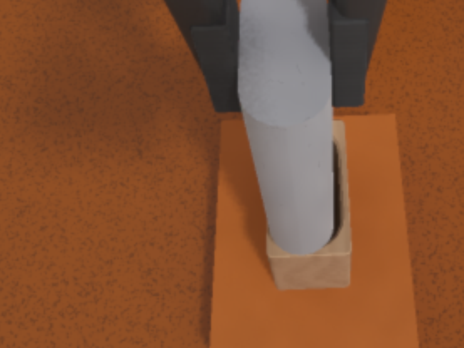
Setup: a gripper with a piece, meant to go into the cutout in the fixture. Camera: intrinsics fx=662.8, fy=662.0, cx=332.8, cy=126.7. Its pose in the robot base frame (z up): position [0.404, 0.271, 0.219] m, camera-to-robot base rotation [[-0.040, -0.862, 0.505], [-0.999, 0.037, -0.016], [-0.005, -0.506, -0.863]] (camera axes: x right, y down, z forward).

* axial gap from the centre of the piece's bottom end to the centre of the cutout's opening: 4.6 mm
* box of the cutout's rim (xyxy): [275, 127, 341, 246]
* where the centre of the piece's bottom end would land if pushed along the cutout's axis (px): (301, 197)
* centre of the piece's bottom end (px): (300, 191)
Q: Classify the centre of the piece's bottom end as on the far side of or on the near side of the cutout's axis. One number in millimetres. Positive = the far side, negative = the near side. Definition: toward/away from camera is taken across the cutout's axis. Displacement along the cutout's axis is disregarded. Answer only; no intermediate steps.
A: -4.2
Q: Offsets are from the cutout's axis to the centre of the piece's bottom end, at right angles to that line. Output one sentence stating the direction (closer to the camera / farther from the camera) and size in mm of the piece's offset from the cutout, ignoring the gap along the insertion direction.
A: The piece is 4.2 mm closer to the camera.
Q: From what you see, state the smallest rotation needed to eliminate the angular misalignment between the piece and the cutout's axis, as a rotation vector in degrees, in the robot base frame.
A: [0, 0, 0]
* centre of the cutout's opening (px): (307, 184)
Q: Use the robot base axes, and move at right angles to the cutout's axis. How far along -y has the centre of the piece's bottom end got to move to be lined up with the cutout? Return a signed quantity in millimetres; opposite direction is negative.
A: 1.9
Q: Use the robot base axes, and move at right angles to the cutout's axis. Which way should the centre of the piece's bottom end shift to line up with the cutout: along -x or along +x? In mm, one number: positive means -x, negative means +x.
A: -4.4
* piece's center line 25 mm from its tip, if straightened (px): (296, 150)
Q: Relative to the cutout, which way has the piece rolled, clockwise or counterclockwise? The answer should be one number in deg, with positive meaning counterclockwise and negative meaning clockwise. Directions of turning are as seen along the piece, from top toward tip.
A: 0
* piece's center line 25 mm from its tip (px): (296, 150)
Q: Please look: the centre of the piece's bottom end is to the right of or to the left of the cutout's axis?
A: left
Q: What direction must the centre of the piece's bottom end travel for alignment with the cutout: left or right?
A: right
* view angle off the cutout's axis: 26°
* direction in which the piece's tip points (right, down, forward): [0.01, 0.51, 0.86]
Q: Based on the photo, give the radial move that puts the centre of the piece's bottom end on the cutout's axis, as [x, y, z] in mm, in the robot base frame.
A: [4.4, -1.9, 0.0]
